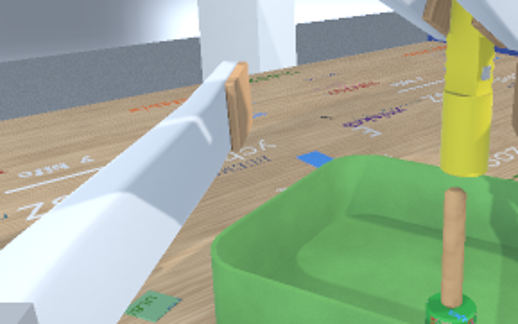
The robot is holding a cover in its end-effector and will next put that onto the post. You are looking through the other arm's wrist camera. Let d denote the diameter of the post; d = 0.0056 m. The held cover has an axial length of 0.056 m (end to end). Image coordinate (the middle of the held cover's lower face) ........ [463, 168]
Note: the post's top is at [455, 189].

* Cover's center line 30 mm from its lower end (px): [470, 42]
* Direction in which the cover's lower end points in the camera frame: [-0.02, 0.97, 0.23]
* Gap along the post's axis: 9 mm
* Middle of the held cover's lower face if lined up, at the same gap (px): [456, 156]
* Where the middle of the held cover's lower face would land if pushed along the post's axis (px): [462, 203]
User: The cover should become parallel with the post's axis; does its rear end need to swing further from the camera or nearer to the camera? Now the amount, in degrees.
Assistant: Nearer, 1.0°
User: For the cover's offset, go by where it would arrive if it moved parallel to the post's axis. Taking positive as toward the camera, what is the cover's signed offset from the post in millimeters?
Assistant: +7 mm
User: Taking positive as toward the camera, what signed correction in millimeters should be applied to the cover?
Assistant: -7 mm
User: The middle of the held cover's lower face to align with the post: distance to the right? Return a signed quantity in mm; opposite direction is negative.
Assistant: -2
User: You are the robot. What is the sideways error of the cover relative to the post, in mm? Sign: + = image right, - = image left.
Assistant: +2 mm
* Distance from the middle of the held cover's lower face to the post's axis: 8 mm
